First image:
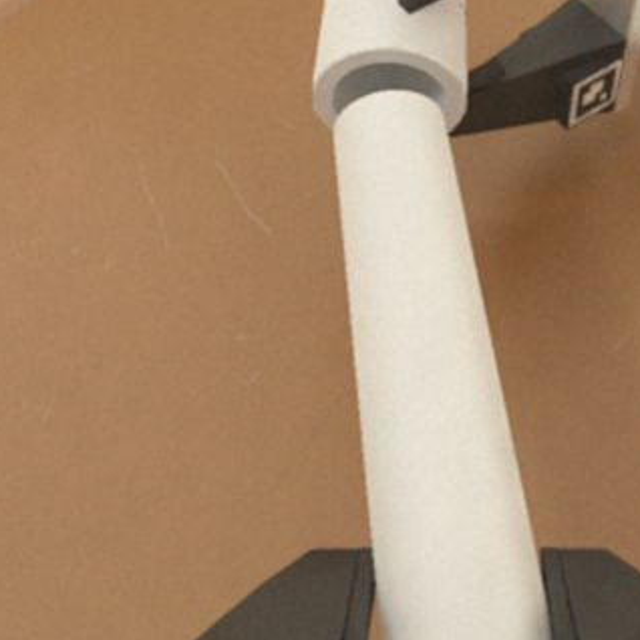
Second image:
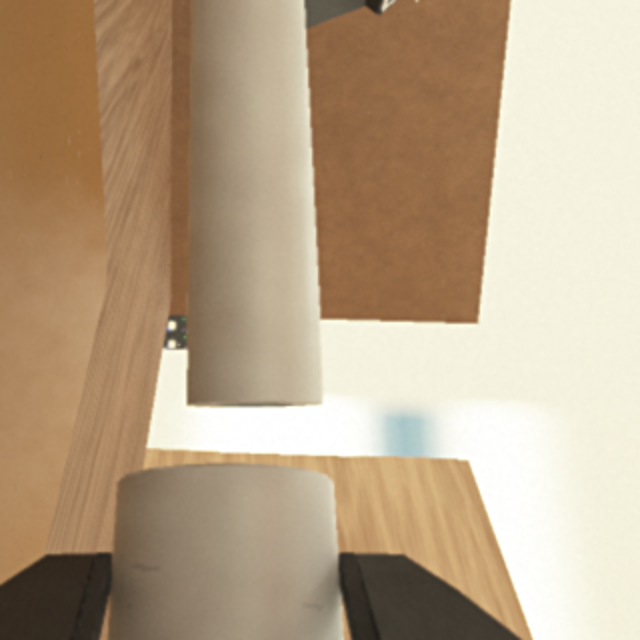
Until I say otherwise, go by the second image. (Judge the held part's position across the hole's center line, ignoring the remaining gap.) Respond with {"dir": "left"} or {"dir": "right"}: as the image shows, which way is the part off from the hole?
{"dir": "right"}

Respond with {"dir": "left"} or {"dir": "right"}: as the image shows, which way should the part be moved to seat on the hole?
{"dir": "left"}

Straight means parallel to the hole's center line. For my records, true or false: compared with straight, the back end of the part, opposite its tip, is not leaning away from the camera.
True

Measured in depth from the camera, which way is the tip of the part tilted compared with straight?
Away from the camera

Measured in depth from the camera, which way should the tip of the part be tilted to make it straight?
Toward the camera
